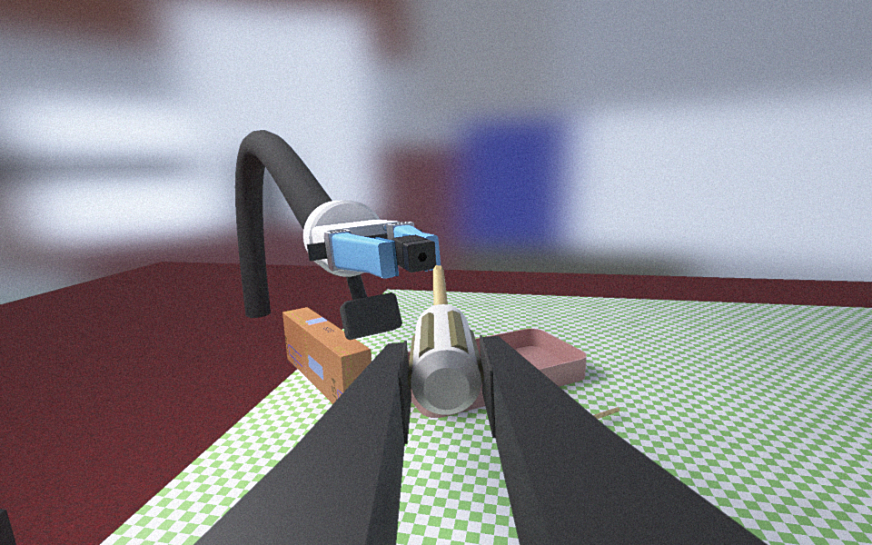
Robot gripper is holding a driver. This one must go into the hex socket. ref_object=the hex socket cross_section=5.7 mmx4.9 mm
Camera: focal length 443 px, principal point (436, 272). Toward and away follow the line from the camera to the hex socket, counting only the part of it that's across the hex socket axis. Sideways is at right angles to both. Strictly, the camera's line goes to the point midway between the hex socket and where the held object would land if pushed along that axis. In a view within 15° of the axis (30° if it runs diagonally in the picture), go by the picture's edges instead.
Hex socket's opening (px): (422, 257)
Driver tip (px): (438, 269)
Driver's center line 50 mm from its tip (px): (440, 298)
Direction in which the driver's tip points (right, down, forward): [-0.01, -0.23, 0.97]
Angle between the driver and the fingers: 0 degrees
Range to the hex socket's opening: 24.0 cm
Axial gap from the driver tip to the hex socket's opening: 22.7 mm
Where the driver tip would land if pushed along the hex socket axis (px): (420, 260)
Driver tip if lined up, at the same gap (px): (440, 265)
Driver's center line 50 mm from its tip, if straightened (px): (490, 296)
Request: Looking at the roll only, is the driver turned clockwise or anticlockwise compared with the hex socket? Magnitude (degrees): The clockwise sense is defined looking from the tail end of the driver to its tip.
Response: Clockwise, 6 degrees
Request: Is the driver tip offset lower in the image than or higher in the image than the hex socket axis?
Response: Lower
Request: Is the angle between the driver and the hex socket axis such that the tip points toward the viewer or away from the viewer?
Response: Away
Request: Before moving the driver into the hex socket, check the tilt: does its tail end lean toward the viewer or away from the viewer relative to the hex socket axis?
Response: Toward
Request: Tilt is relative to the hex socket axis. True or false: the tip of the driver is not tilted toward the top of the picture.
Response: False
